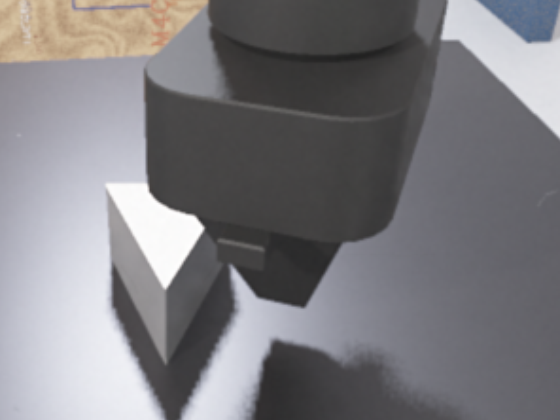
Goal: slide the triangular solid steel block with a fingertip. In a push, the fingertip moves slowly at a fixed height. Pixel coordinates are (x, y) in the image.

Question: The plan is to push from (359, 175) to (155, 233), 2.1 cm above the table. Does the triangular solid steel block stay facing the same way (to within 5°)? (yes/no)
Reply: no
